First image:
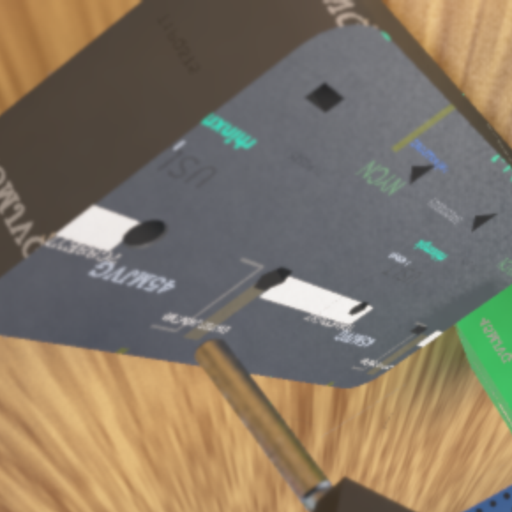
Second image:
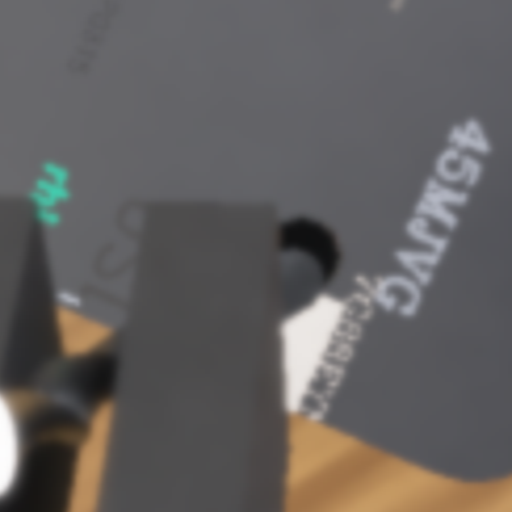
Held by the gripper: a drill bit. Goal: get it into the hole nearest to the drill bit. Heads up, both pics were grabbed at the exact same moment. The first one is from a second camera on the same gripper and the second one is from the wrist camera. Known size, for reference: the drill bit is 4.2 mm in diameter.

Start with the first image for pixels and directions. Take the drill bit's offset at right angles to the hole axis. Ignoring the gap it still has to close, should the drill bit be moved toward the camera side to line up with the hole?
Yes
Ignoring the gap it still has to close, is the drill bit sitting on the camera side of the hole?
No
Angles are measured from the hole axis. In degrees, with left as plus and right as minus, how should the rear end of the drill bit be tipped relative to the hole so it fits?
+6°
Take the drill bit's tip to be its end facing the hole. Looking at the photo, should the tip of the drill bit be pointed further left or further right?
It should be pointed further right.
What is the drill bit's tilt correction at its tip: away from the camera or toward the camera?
The tip needs 7° toward the camera.
